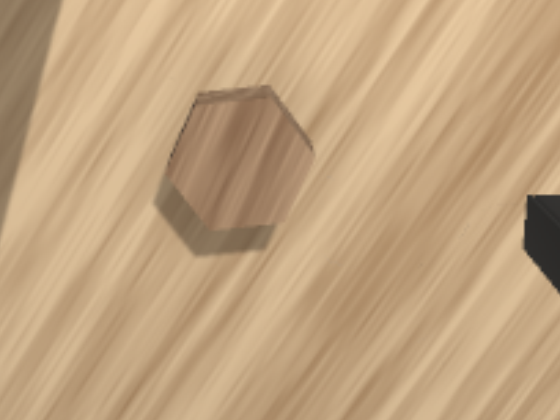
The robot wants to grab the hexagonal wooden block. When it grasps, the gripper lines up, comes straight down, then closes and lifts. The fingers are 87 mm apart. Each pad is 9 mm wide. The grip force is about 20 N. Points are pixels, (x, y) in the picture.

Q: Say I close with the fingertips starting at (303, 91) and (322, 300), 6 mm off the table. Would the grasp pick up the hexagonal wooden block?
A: No.
